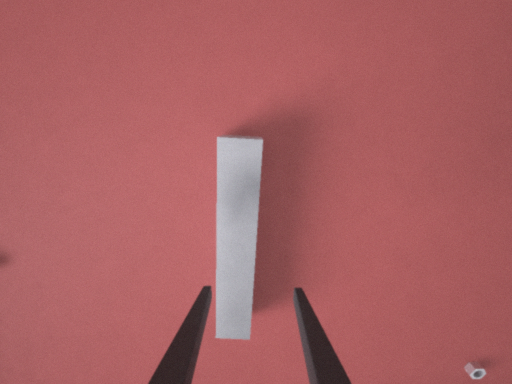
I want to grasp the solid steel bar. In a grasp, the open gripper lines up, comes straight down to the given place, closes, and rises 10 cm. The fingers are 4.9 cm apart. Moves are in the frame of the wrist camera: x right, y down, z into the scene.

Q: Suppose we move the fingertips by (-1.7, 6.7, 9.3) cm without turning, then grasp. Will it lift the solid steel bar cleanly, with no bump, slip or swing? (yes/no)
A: no

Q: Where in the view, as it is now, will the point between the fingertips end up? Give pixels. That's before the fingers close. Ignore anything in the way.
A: (237, 318)

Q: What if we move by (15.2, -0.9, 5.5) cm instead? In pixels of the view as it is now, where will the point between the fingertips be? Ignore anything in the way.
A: (435, 253)

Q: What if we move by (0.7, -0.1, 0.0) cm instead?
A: (264, 290)

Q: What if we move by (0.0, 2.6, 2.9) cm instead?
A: (253, 310)
